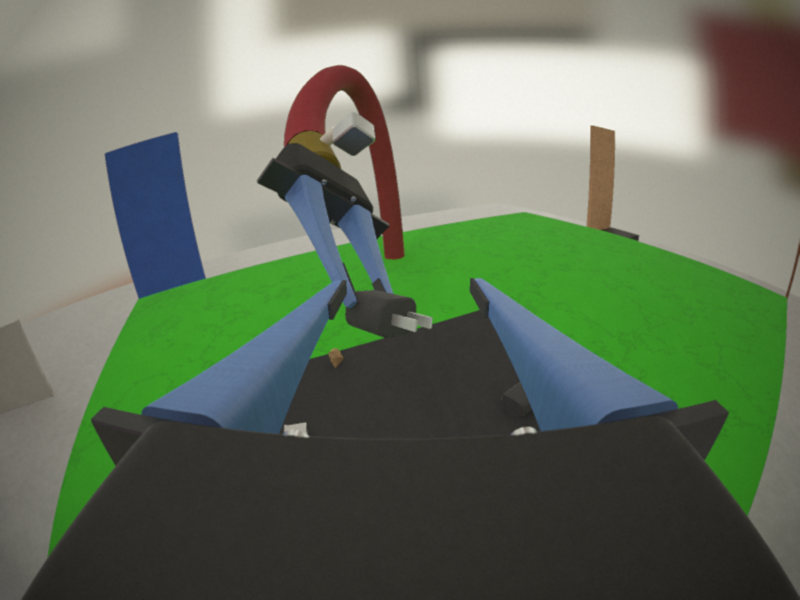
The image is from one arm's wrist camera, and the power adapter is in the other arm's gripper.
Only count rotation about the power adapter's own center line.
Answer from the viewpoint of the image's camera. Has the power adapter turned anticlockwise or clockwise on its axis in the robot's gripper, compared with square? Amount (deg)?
anticlockwise, 19°

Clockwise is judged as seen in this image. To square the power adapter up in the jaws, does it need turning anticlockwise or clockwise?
clockwise

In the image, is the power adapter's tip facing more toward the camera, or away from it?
toward

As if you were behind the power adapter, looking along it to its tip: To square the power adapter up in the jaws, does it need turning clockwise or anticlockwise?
anticlockwise
